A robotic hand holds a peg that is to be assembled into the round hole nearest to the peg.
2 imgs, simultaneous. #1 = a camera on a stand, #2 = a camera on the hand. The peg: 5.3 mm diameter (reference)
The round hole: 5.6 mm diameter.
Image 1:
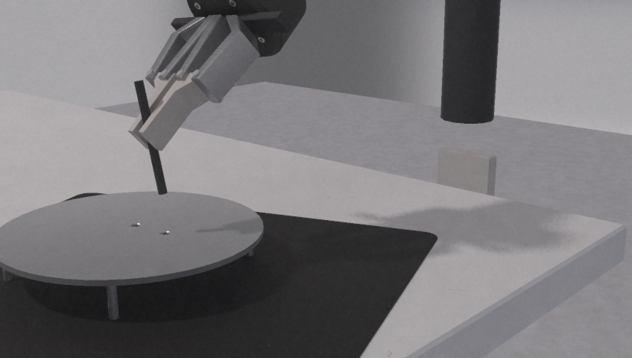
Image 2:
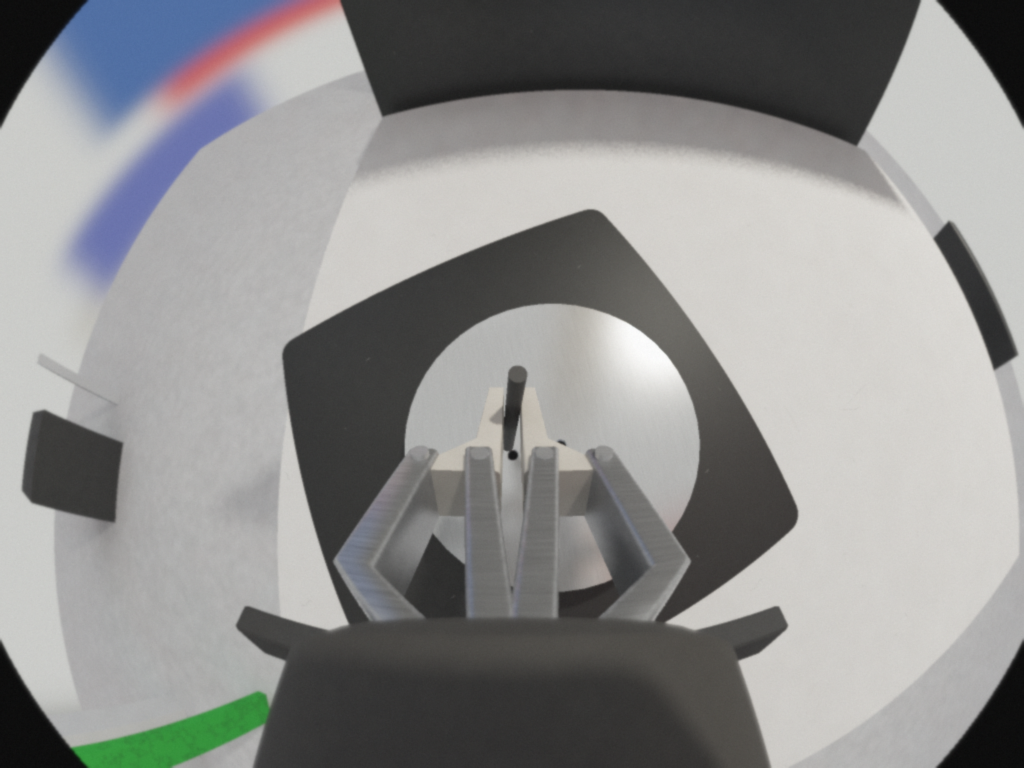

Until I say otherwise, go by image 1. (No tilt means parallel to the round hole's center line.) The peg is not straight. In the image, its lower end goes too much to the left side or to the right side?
right
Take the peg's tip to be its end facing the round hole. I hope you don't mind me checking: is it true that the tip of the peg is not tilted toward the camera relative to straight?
No
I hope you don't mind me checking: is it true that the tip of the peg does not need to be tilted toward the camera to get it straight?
Yes
